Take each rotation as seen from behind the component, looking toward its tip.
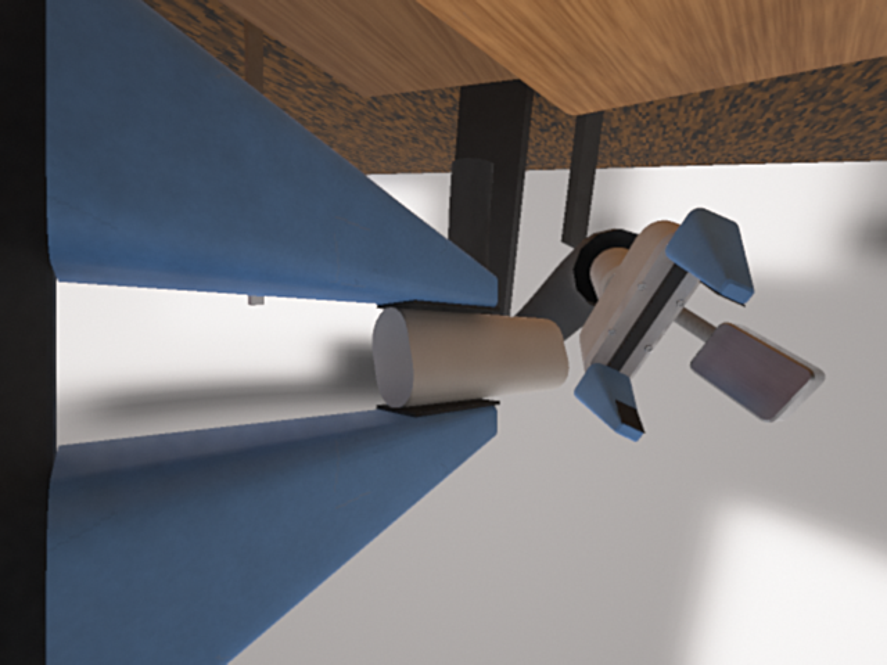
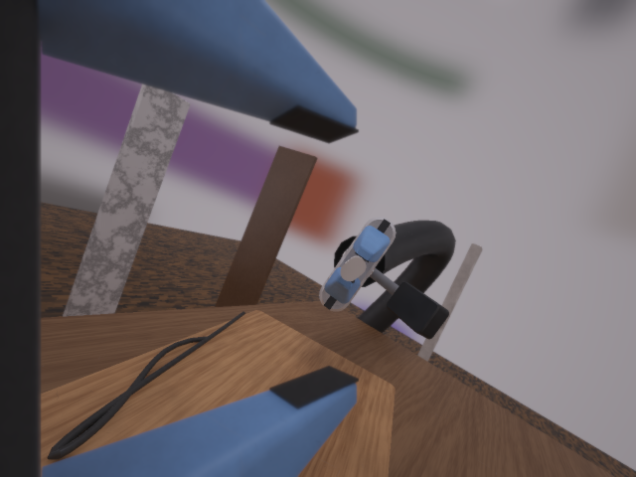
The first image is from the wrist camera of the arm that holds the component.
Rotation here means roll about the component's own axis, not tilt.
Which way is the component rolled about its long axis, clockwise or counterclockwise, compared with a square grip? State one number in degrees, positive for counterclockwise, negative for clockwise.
16
